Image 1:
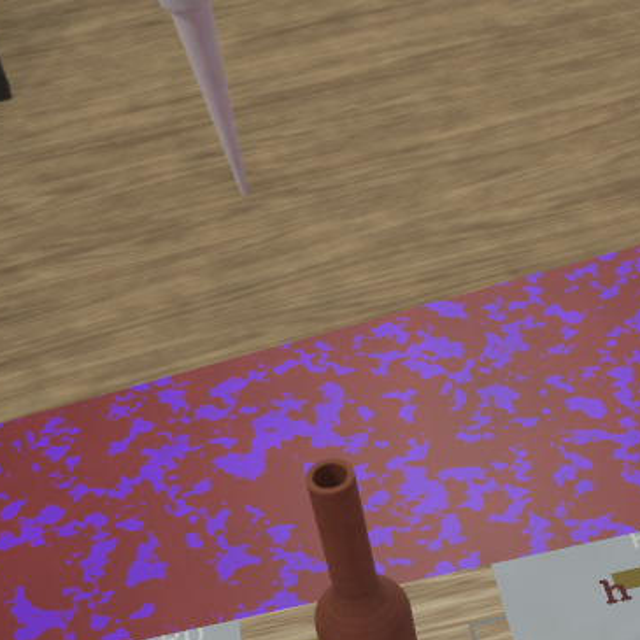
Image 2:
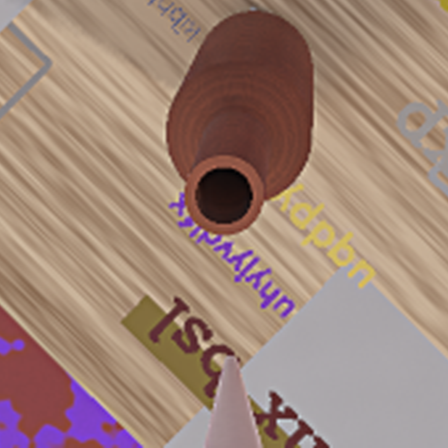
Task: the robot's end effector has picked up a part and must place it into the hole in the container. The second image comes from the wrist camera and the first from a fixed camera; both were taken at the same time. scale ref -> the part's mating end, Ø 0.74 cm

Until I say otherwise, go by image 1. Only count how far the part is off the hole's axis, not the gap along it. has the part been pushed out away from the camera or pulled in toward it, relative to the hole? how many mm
pulled in toward the camera, 3.6 mm
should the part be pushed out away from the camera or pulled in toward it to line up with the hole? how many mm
pushed out away from the camera, 3.6 mm
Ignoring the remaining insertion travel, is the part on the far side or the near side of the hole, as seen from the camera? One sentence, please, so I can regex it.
It is on the near side.
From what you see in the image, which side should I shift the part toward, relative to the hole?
The right
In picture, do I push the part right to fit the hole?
Yes
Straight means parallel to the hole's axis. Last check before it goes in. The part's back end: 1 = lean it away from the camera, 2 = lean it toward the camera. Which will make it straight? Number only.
1
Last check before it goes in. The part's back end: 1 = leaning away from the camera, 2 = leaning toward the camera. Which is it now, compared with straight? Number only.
2
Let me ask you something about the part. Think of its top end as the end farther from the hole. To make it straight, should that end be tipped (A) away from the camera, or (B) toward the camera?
A
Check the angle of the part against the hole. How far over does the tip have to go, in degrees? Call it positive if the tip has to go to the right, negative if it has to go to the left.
-2°
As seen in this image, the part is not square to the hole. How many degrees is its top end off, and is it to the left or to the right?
2 degrees, to the left
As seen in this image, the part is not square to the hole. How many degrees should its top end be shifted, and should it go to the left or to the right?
2 degrees, to the right
